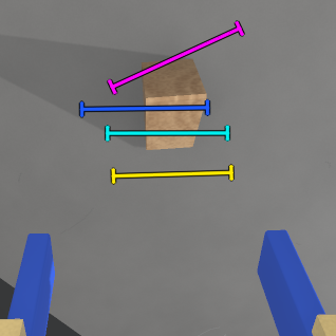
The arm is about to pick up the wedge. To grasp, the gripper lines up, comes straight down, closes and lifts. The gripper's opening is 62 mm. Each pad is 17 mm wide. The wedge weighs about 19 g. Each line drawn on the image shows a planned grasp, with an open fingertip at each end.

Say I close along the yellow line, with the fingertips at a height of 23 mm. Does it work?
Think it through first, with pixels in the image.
Open fingertips: [113, 176] and [231, 172]
Way in: clear.
Between the pads: nothing. They close 16 mm short of it.
Answer: No.
